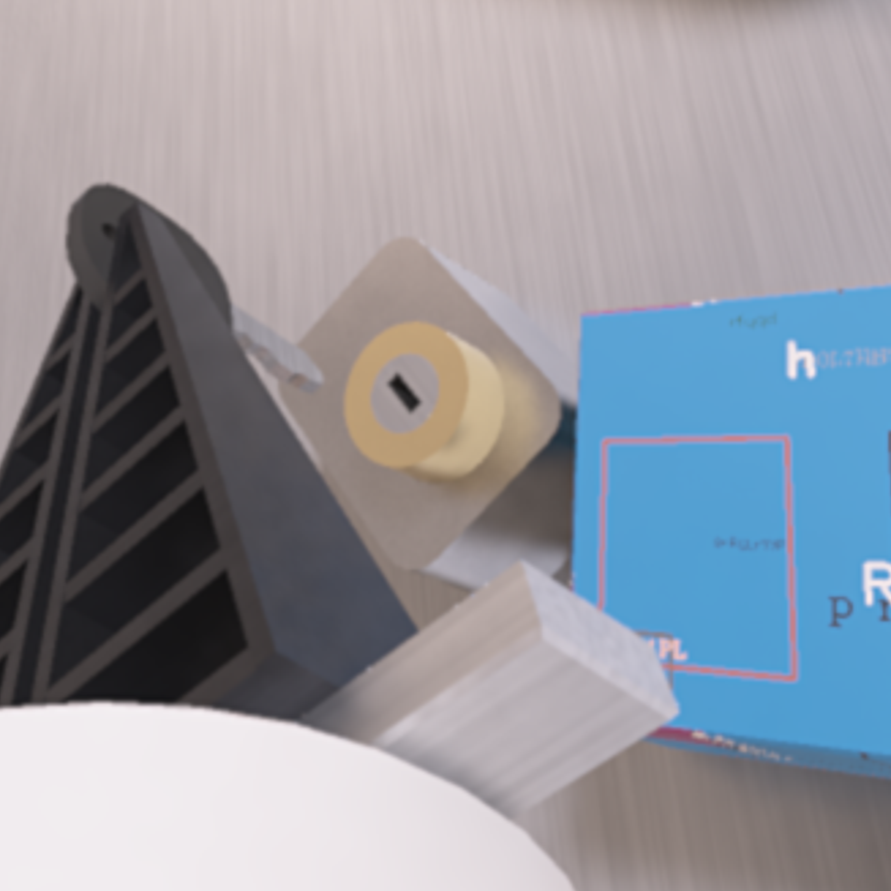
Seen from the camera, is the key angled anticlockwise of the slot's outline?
No
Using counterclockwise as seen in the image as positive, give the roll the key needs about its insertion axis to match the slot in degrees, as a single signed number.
13
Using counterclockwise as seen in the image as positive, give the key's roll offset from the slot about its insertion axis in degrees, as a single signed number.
-13
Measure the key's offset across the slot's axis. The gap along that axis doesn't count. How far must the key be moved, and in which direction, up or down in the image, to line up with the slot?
4.5 mm up
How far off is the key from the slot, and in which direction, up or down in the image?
4.5 mm down
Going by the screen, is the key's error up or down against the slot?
The error is down on the screen.
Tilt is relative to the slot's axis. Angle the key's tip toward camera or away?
away
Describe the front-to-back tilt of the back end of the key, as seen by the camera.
Leaning away from the camera
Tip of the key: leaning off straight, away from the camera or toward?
Toward
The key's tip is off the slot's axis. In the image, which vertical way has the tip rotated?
Down
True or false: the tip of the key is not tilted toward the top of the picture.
True
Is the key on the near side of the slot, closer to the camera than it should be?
Yes
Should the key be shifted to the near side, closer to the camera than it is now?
No
